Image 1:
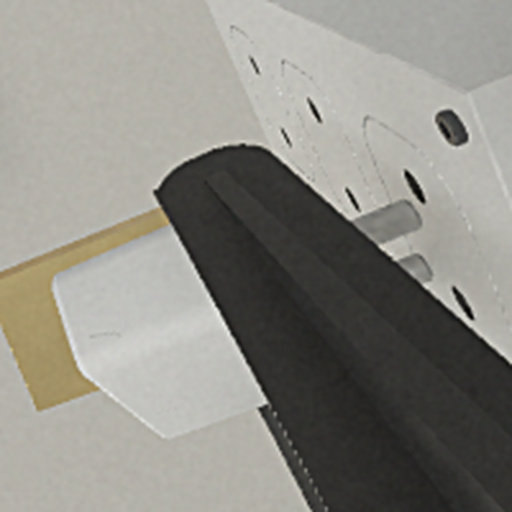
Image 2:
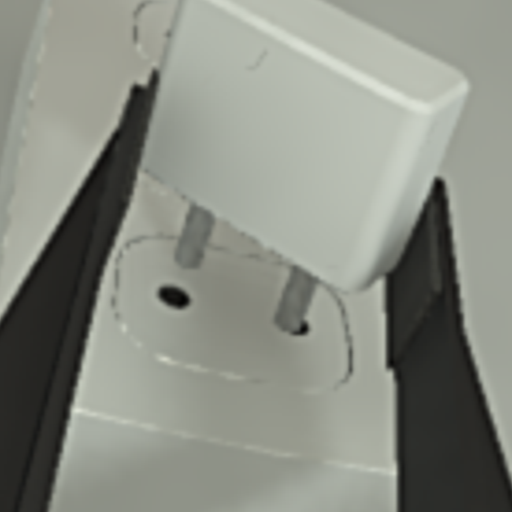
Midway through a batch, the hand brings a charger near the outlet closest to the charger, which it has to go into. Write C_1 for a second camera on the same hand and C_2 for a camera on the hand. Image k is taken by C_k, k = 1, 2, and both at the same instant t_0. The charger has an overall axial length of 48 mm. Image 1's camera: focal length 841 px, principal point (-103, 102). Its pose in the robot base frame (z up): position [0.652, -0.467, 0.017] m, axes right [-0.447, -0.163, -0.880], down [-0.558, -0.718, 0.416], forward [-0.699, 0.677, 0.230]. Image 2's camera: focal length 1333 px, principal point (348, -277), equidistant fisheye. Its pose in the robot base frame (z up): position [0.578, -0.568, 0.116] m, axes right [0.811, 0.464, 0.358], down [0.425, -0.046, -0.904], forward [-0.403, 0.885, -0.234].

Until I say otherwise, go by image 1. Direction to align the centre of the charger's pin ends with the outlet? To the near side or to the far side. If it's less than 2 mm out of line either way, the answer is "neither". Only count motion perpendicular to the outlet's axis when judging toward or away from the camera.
near side

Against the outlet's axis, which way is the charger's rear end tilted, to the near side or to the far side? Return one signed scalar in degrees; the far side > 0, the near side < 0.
5

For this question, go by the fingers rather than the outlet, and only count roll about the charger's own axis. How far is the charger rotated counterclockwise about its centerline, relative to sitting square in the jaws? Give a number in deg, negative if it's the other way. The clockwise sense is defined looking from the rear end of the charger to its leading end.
-32

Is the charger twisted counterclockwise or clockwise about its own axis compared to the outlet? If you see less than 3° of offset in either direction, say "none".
clockwise

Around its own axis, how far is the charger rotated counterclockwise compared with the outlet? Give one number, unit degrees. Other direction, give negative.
-37

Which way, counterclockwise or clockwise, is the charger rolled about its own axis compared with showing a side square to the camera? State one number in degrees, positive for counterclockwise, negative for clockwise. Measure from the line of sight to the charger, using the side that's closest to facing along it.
22

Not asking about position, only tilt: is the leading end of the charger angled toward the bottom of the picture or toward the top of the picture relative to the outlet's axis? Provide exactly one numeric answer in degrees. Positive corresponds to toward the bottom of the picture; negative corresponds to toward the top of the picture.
-1

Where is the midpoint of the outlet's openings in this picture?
(439, 245)

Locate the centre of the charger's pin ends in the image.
(421, 240)

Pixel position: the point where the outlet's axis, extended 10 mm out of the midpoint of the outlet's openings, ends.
(366, 272)

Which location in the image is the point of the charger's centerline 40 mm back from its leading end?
(158, 344)

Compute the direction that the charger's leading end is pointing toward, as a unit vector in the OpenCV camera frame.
[0.84, -0.45, -0.29]

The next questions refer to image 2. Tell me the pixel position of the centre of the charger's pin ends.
(235, 294)

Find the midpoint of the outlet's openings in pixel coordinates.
(234, 311)

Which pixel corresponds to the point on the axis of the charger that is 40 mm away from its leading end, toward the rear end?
(310, 78)

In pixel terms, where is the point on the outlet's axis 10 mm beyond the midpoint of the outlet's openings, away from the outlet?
(255, 264)

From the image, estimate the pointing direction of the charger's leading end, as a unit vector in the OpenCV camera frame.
[-0.30, 0.94, 0.19]

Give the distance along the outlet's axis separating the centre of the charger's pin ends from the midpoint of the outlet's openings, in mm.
1.0 mm

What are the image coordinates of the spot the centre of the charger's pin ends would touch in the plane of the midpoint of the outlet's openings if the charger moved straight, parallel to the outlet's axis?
(233, 298)

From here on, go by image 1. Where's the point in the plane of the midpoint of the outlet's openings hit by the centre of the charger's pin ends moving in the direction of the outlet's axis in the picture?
(429, 237)

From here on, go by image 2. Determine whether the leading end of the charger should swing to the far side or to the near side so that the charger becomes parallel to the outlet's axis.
far side
